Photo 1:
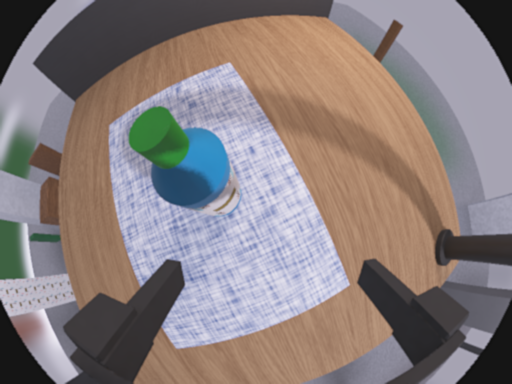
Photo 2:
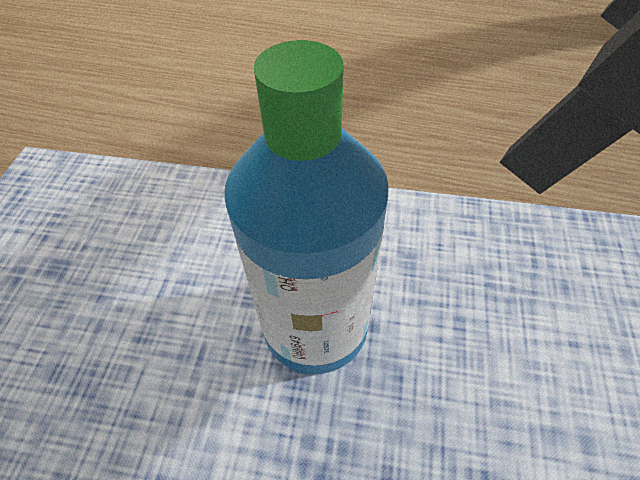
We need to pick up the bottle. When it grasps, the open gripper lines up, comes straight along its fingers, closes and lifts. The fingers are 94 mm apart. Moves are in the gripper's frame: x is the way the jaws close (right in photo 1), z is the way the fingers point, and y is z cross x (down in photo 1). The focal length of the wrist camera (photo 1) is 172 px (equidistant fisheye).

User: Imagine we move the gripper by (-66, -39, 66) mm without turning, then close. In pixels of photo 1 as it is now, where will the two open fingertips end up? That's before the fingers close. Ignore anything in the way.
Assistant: (145, 183) and (246, 184)

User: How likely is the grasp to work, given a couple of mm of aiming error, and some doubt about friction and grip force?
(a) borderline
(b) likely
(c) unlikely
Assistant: b

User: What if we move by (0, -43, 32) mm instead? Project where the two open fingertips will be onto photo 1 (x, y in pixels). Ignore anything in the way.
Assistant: (197, 182) and (346, 186)

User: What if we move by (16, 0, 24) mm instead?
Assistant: (221, 254) and (361, 250)

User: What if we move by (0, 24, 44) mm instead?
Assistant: (208, 266) and (326, 267)

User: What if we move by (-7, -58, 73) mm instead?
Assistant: (206, 160) and (317, 162)

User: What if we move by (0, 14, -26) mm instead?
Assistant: (170, 326) and (373, 320)

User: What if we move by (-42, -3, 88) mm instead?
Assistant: (179, 216) and (272, 220)

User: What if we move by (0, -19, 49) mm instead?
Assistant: (206, 213) and (332, 215)

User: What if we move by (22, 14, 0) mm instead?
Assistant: (225, 298) and (380, 284)
